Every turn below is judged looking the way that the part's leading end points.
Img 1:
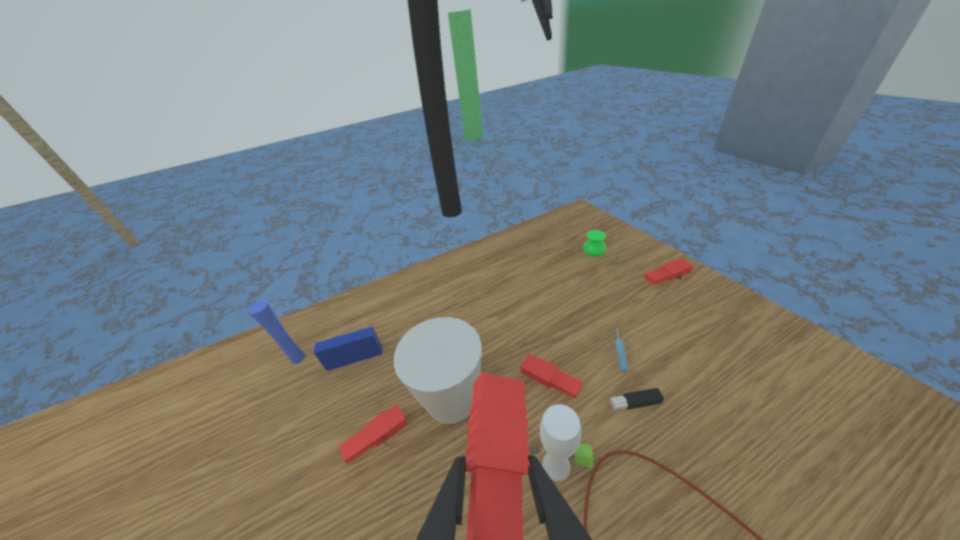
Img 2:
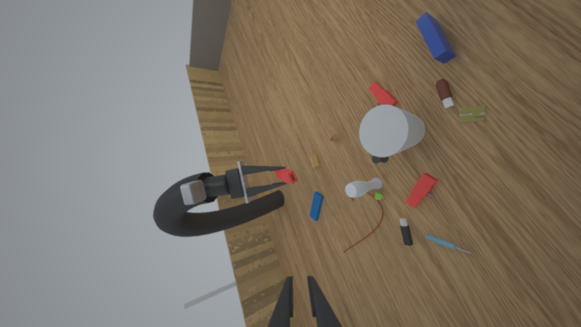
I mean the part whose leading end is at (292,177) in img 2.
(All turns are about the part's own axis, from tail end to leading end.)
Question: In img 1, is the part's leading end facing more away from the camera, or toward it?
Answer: away

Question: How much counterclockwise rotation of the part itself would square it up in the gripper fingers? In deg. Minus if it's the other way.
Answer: 19

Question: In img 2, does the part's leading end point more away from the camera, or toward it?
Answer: toward

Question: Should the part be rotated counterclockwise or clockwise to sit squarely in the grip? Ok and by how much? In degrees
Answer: counterclockwise, 19°
